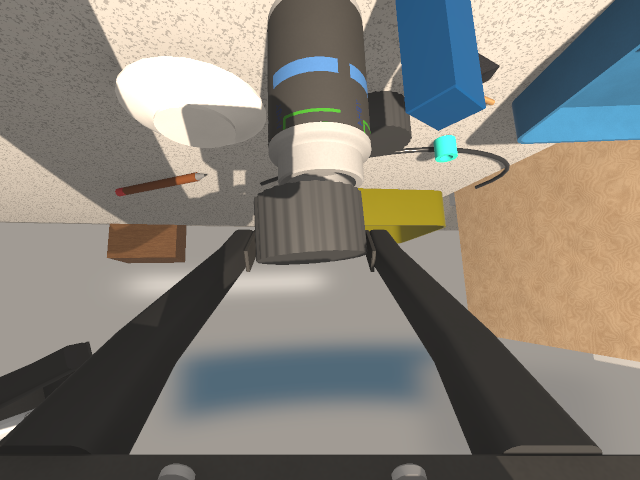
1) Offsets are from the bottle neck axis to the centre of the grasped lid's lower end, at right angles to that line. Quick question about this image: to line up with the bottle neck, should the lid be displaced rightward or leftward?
It should be displaced rightward.
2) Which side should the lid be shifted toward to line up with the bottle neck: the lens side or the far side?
the far side
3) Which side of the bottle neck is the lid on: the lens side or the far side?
the lens side
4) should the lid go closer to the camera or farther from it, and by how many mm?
farther from the camera, 6.8 mm
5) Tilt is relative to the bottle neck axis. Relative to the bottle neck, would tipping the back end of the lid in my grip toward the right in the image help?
No
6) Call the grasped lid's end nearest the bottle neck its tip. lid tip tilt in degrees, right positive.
-2.5
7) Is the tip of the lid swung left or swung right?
It's swung left.
